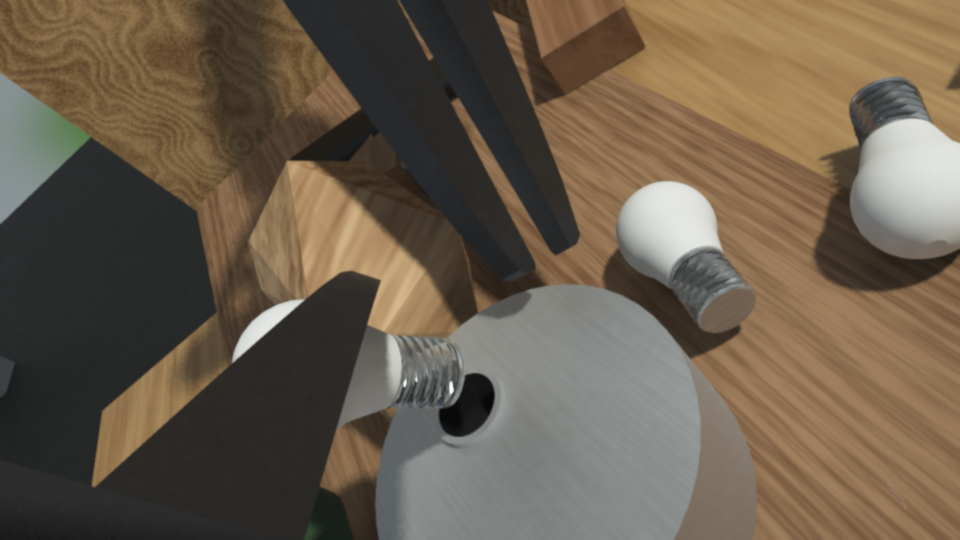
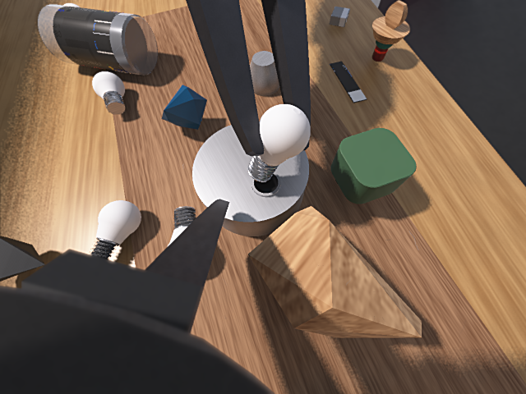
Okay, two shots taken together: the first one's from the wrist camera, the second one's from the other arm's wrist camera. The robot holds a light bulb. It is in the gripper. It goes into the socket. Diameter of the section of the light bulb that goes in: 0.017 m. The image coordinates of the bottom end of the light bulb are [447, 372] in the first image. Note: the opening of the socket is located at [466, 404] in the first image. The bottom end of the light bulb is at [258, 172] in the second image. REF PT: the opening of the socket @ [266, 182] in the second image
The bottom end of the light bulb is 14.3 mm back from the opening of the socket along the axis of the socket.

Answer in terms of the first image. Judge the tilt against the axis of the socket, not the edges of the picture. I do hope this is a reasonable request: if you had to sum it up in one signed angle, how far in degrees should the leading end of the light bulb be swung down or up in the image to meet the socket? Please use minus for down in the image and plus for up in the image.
-28°

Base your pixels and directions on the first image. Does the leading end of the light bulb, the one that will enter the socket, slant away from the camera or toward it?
toward

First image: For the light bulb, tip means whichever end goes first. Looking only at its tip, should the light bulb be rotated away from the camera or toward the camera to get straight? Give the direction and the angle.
Away from the camera, 7°

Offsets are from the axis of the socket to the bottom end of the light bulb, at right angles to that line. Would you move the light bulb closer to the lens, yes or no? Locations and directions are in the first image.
No

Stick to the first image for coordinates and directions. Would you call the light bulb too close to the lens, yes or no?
Yes

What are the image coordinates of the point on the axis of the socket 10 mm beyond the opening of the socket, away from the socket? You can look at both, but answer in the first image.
[443, 388]

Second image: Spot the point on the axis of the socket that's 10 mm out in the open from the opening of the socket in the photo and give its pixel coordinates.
[265, 175]

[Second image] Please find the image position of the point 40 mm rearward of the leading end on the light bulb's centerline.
[287, 125]

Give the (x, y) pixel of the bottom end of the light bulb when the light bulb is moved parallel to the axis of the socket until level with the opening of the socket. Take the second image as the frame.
[259, 182]

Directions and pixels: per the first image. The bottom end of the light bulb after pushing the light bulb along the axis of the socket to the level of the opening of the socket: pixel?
[480, 397]
